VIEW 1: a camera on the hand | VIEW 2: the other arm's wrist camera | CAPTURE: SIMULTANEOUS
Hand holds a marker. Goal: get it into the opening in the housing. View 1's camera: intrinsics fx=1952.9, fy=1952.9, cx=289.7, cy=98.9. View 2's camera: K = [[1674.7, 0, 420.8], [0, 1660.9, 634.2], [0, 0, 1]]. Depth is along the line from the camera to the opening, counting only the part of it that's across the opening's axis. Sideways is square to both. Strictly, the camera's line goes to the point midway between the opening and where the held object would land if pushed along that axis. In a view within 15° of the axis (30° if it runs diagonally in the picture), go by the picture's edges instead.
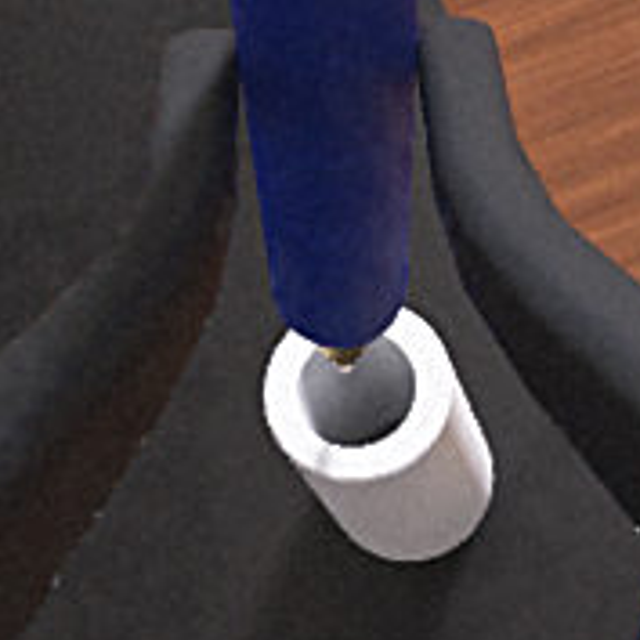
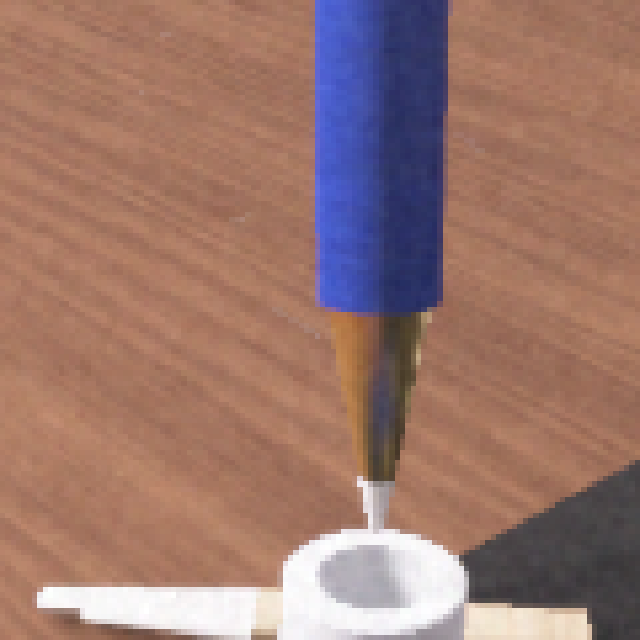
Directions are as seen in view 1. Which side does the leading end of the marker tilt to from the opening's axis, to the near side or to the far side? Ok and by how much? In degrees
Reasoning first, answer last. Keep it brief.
Leading end at (344, 367)
50 mm back along its center line: (332, 156)
If it were straight, that would be at (211, 144)
The difference has a component of 67.6 px to the near side
At about 12.19 px/mm, that's 67.6 / 12.19 = 5.5 mm
Its rear end leans asin(5.5 / 50) = 6° that way, so its leading end points to the far side
Answer: 6 degrees to the far side
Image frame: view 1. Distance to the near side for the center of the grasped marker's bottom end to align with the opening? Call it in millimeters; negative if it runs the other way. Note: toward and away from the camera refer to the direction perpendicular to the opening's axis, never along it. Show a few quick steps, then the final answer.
View 1: leading end at (344, 367), opening at (356, 388)
View 2: leading end at (376, 533), opening at (376, 577)
Let g be the gap along the axis, d the offset away from view 1's camera, and s the offset to the right in view 1
s ≈ 0.0 mm
In view 1 it looks 2.3 mm out along the axis: 0.36 g + 0.93 d = 2.3
In view 2 it looks 4.3 mm out along the axis: 0.84 g - 0.44 d + 0.33 s = 4.3
Solving: g = 5.3 mm, d = 0.4 mm
Answer: 0.4
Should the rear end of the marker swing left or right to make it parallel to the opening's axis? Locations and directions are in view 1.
left
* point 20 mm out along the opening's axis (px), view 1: (313, 317)
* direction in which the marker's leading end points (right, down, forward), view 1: [0.04, 0.43, 0.90]
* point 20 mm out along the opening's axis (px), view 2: (387, 396)
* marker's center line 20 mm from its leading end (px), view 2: (378, 331)
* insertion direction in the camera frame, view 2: [-0.07, 0.82, 0.57]
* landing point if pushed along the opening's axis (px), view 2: (373, 578)
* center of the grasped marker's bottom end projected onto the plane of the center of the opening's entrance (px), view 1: (354, 385)
